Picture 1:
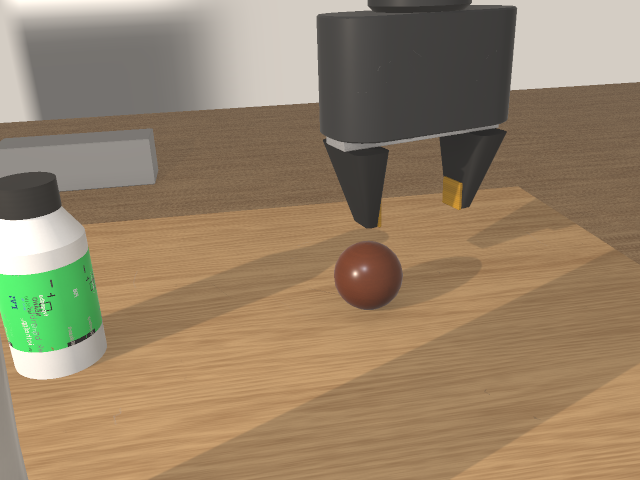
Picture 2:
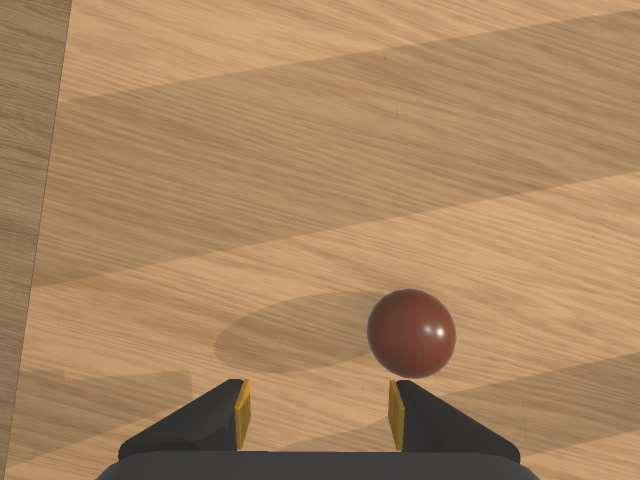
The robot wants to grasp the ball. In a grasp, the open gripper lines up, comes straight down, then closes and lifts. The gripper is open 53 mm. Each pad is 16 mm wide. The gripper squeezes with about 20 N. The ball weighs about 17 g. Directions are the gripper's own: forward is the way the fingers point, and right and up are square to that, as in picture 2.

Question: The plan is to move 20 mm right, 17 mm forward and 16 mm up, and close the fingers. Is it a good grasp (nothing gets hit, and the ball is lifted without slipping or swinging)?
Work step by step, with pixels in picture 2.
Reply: Open fingertips: [303, 337] and [428, 338]
Their height above the table: 25 mm
Way in: a finger hits the ball at [439, 352].
Answer: No.

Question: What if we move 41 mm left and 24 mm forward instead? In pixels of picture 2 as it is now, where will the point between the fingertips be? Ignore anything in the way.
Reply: [229, 363]

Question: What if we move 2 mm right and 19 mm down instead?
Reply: [323, 442]

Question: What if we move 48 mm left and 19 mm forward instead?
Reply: [209, 369]

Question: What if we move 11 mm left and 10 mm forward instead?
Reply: [292, 382]

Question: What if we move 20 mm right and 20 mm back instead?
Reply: [381, 436]

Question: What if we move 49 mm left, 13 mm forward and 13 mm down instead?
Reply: [204, 405]

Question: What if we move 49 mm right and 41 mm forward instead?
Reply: [418, 346]
